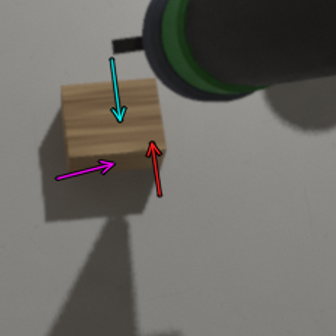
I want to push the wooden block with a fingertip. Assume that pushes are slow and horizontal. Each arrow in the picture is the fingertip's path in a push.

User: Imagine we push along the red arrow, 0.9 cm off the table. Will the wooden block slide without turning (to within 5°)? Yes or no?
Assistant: No
